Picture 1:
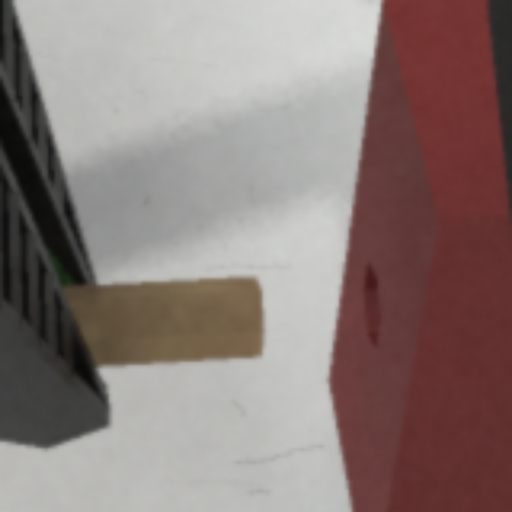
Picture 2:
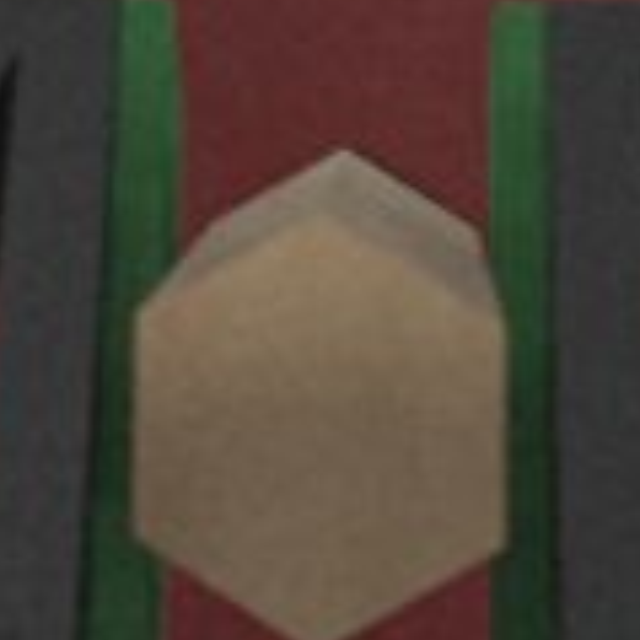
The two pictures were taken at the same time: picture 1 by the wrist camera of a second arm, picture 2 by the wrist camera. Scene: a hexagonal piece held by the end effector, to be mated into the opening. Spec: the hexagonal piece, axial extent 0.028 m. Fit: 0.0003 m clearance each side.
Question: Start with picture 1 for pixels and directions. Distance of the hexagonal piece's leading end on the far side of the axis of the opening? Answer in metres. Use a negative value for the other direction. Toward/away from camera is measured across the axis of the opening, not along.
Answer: +0.0005
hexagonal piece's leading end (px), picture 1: (259, 316)
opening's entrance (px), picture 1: (371, 305)
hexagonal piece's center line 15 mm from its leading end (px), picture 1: (93, 325)
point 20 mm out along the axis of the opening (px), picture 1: (153, 318)
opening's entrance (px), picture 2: (347, 299)
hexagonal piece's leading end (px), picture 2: (343, 303)
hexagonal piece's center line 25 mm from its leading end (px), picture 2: (322, 410)
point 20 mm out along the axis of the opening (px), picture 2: (334, 369)
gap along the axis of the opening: 0.0104 m
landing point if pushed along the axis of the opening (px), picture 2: (349, 273)
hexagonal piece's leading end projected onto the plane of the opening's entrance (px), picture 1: (371, 309)
